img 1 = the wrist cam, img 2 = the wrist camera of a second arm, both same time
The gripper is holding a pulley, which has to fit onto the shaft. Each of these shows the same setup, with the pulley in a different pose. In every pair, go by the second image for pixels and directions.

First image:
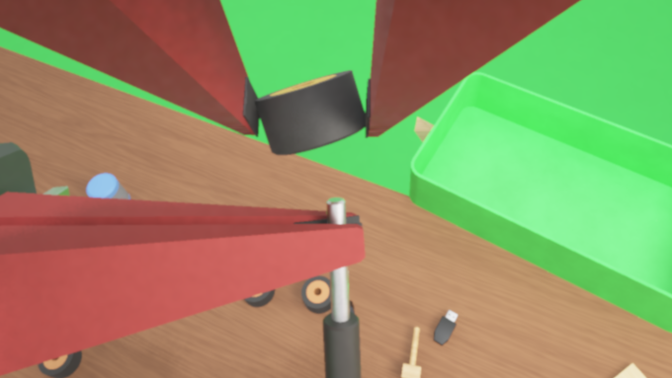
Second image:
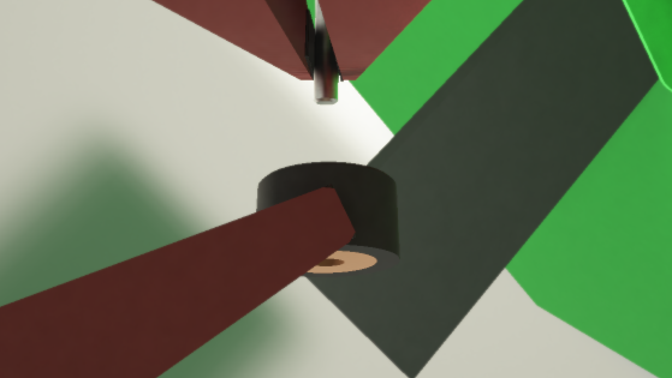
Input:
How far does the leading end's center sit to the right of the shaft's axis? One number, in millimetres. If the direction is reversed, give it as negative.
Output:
+0.7
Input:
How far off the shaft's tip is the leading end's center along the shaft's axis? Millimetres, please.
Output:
16.9 mm

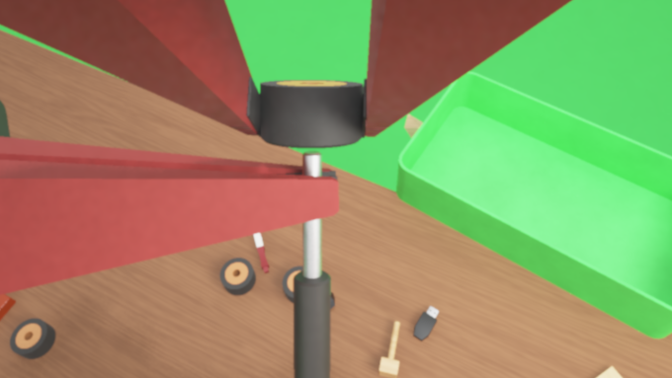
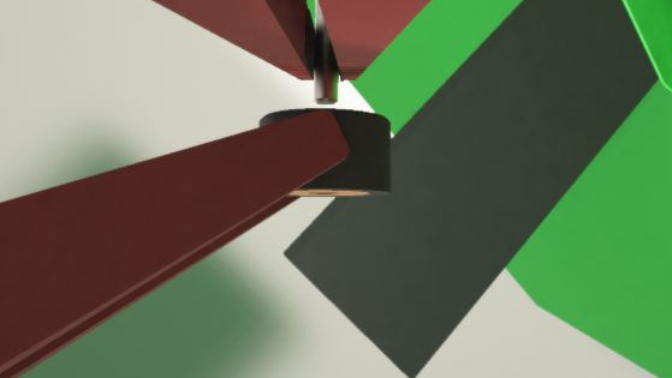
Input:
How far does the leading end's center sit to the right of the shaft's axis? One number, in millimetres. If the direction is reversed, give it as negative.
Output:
0.0
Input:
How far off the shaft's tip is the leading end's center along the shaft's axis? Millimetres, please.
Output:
3.4 mm

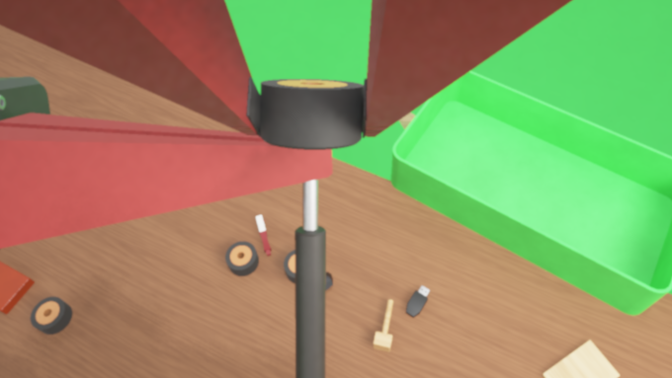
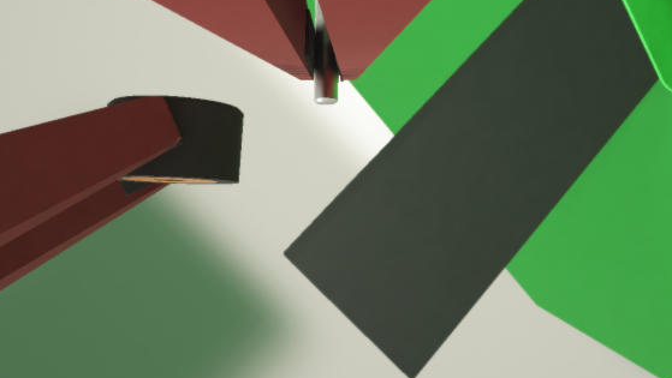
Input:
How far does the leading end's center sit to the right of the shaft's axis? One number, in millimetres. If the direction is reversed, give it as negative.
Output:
-29.9
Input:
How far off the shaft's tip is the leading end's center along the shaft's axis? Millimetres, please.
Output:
0.9 mm
